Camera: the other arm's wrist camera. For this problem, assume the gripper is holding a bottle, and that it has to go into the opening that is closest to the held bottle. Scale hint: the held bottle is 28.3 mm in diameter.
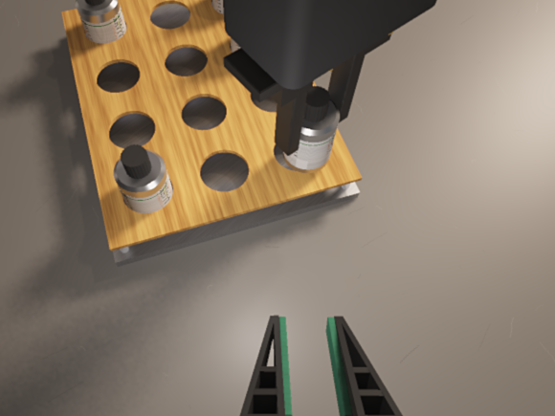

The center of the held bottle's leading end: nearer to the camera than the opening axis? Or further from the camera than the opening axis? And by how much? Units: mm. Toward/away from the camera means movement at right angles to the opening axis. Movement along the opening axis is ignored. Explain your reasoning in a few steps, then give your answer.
Leading end at (305, 155), opening at (297, 150)
Gap along the axis ≈ 3.7 mm
Pushed straight in, it lands at (305, 158)
Its miss has a component of 6.8 px nearer to the camera
Scale that way ≈ 1.34 px/mm
Offset = 6.8 / 1.34 = 5.1 mm
Answer: nearer, 5.1 mm

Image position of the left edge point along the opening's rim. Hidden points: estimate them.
(273, 146)

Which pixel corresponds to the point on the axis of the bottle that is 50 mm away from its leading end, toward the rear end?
(315, 99)

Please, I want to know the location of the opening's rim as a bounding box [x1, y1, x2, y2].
[273, 131, 321, 171]

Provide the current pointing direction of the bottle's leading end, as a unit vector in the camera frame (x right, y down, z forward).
[-0.01, 0.45, 0.89]
